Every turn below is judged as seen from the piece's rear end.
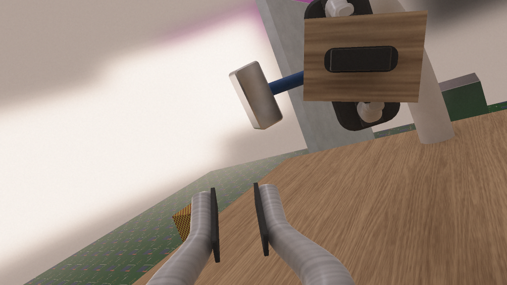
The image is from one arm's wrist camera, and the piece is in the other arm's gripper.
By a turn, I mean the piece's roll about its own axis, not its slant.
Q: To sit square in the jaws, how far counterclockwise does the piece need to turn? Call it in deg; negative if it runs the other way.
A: -20
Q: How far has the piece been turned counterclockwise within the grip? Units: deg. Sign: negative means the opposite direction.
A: 20
